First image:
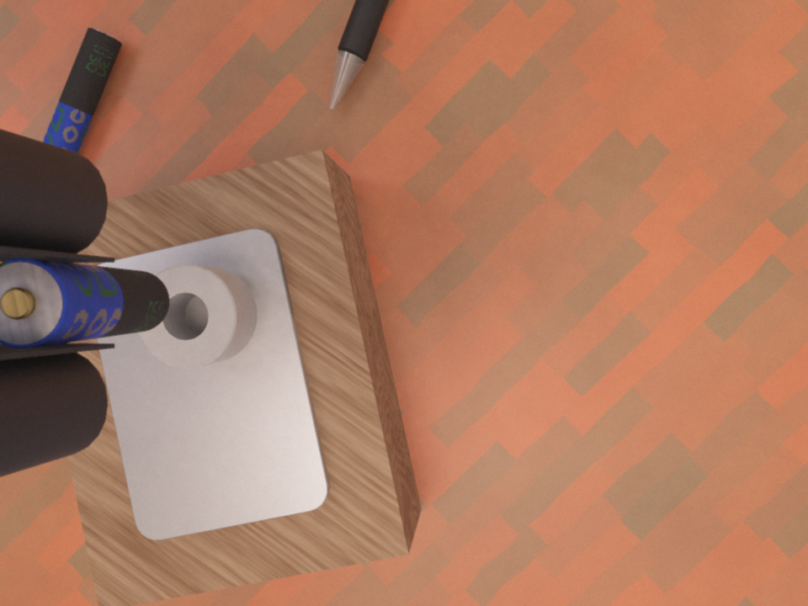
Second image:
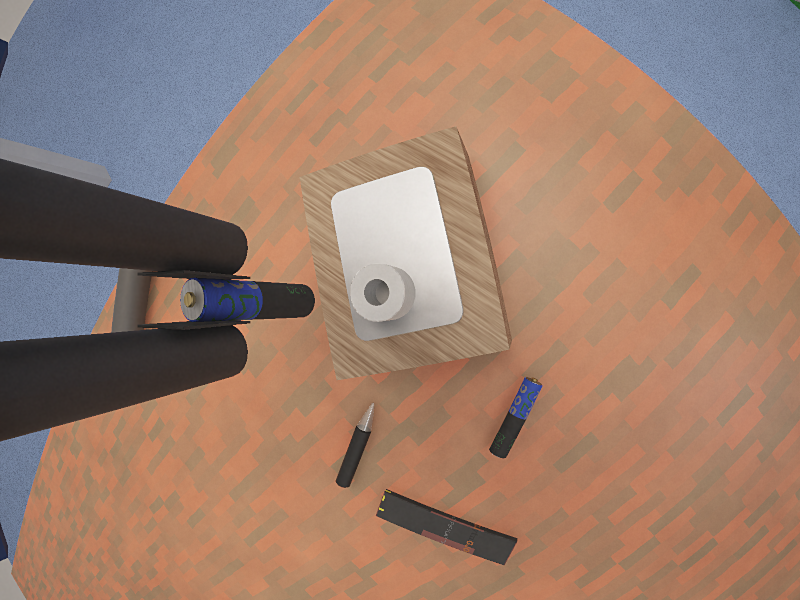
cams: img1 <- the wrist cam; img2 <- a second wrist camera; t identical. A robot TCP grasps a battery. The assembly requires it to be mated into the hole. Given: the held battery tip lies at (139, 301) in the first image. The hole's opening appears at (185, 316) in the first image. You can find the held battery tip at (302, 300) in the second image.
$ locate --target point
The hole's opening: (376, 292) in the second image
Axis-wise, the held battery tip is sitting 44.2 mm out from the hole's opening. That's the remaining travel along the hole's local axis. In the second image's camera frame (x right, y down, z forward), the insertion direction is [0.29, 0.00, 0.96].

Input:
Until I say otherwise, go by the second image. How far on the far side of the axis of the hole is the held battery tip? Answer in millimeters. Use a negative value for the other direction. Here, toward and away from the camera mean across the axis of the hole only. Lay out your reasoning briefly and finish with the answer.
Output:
The second image: tip at (302, 300), hole at (376, 292)
The first image: tip at (139, 301), hole at (185, 316)
Let g be the gap along the axis, d the offset away from the second image's camera, and s the offset downward in the second image
s ≈ 3.8 mm
In the second image it looks 23.3 mm out along the axis: 0.34 g + 0.94 d - 0.03 s = 23.3
In the first image it looks 7.4 mm out along the axis: 0.36 g - 0.93 d - 0.08 s = 7.4
Solving: g = 44.3 mm, d = 8.9 mm
Answer: 8.9
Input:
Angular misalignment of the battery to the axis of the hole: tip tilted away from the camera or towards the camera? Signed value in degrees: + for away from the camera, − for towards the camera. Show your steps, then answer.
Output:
Tip at (302, 300)
30 mm back along its center line: (233, 300)
If it were straight, that would be at (244, 300)
The difference has a component of 11.3 px away from the camera
At about 2.99 px/mm, that's 11.3 / 2.99 = 3.8 mm
Its rear end leans asin(3.8 / 30) = 7° that way, so its tip points towards the camera
Answer: -7
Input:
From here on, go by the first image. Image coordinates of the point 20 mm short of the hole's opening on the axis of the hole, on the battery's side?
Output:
(148, 318)
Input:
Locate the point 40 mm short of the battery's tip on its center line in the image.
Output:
(36, 303)
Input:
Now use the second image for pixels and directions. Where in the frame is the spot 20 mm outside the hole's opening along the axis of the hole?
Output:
(357, 291)
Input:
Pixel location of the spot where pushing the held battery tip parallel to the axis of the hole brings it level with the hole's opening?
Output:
(355, 301)
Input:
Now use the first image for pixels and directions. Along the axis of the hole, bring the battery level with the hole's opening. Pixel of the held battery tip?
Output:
(223, 301)
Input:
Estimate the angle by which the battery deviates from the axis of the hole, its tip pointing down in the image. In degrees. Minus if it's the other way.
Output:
0
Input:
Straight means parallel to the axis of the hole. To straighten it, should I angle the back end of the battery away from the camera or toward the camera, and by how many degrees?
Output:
Away from the camera, 7 degrees
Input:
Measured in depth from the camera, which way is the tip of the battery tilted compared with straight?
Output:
Away from the camera
